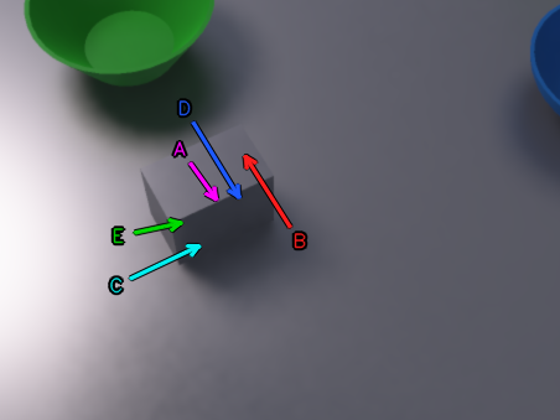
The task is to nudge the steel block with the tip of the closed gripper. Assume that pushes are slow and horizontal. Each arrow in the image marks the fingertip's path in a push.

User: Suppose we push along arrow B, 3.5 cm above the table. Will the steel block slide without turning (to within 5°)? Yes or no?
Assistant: No
